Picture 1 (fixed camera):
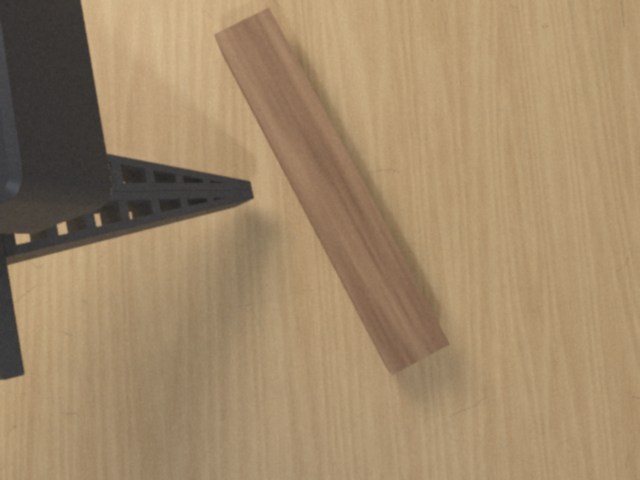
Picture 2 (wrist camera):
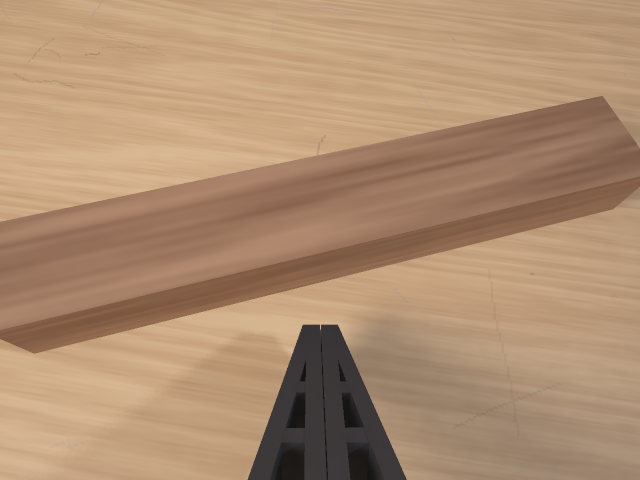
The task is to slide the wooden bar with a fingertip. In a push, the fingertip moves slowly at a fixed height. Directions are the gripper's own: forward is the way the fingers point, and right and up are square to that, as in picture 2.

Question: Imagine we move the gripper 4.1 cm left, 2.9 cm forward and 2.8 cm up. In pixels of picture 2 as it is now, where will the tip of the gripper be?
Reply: [174, 210]

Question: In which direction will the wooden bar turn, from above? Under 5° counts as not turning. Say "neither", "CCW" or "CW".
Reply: CW
